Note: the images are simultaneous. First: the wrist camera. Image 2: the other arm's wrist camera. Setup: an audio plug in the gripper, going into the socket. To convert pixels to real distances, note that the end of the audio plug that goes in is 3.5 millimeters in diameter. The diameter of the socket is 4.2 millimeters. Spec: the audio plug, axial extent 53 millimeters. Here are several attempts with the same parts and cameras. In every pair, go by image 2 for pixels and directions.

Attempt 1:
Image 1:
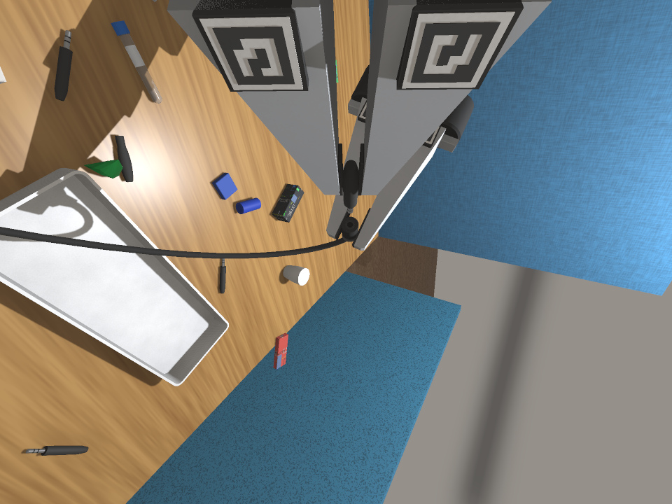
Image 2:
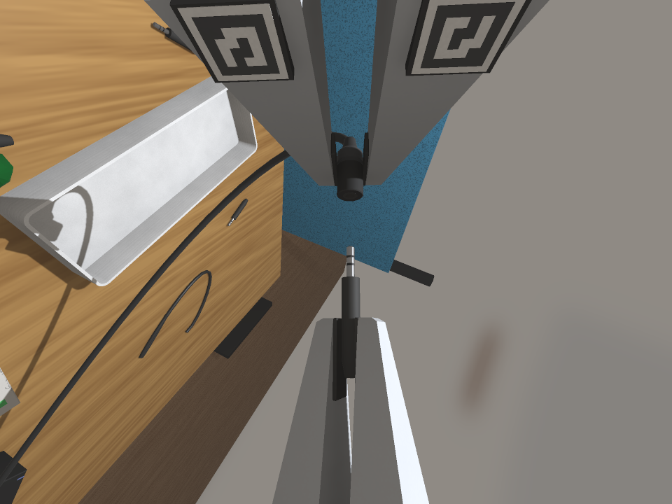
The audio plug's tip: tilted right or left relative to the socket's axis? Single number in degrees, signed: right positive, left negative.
0

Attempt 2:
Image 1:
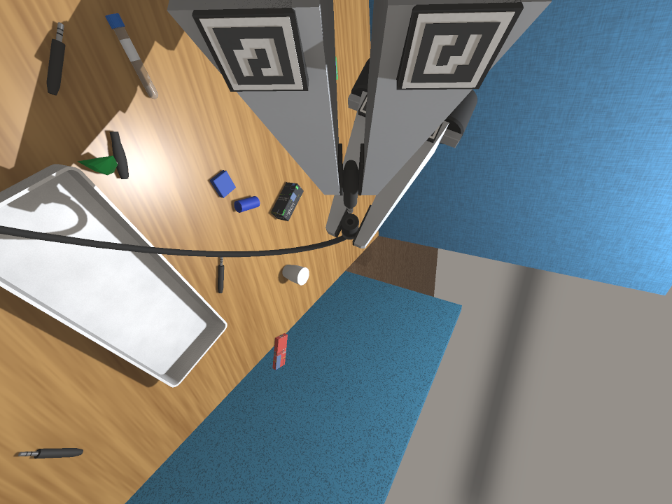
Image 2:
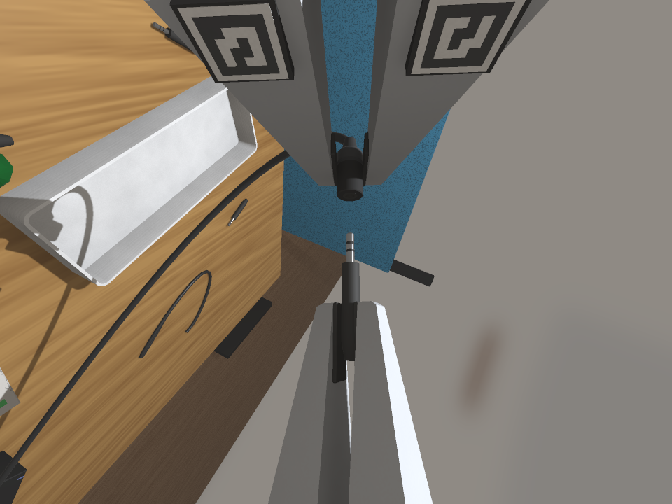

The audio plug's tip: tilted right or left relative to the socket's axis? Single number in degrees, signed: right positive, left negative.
0

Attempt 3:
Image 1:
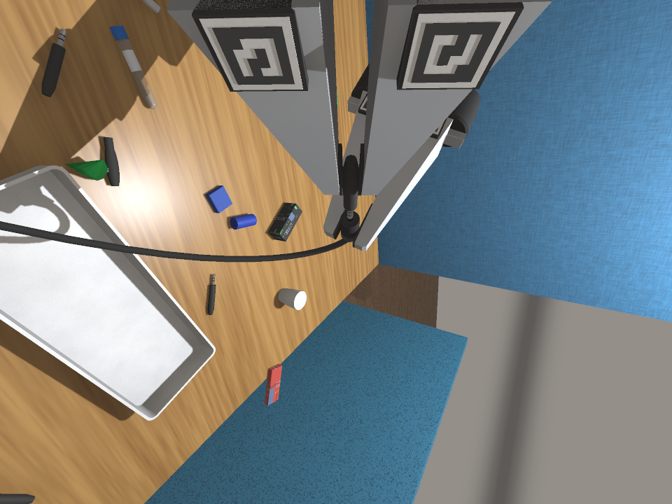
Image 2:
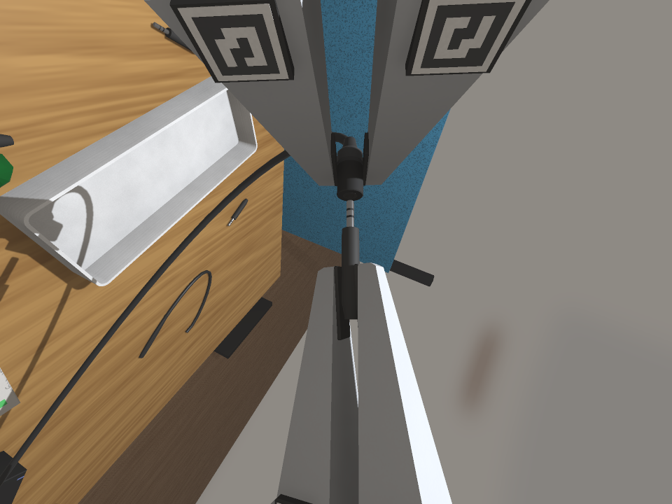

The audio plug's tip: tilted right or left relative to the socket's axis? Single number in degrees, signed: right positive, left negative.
0

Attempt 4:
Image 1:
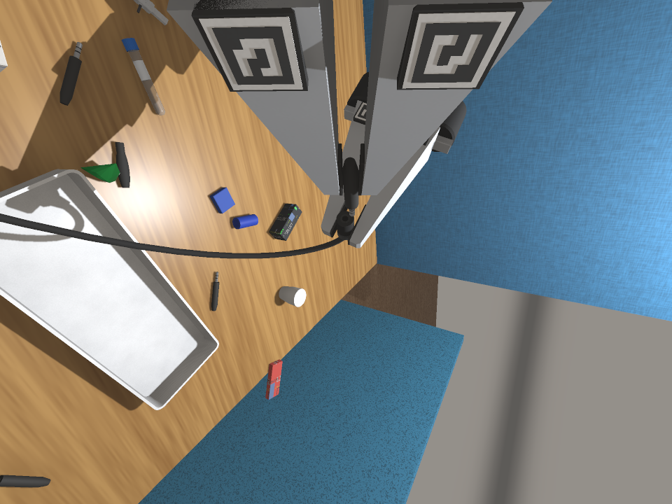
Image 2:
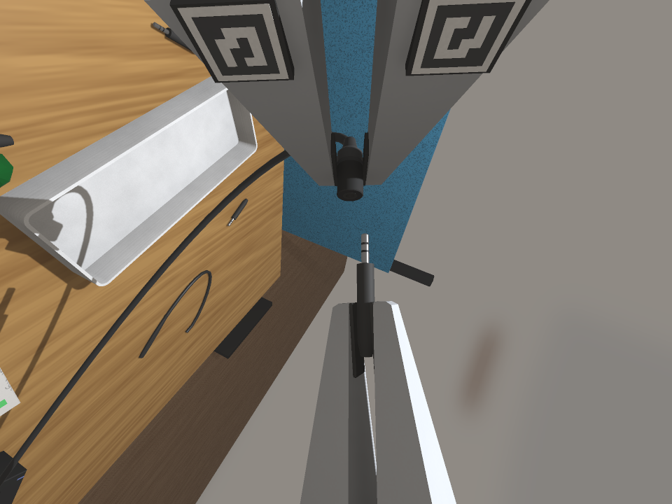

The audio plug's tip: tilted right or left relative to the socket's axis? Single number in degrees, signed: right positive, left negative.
0

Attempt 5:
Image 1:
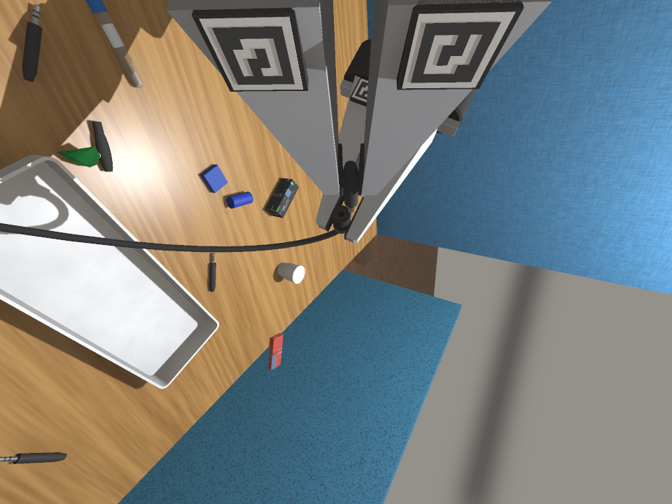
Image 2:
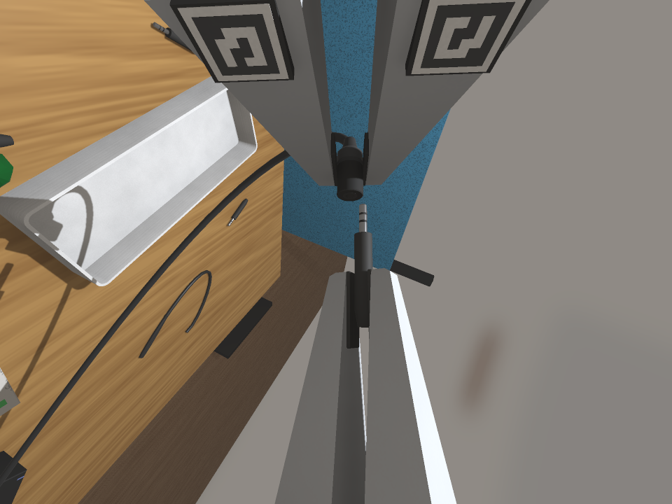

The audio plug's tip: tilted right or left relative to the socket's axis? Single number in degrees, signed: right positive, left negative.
1

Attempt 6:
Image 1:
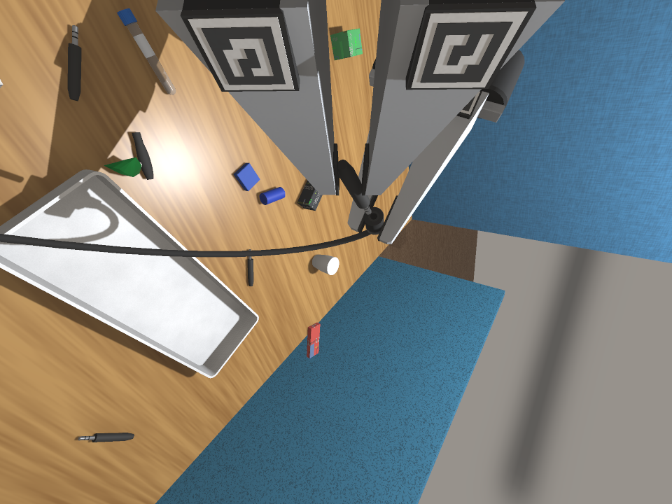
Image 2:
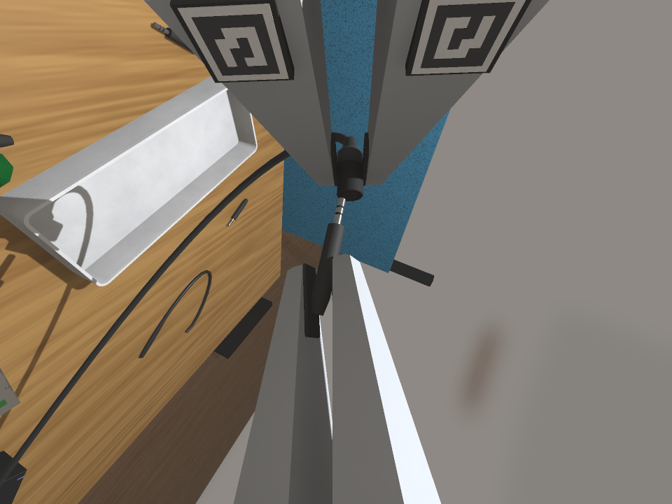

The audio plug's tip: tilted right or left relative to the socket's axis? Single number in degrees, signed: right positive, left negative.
11
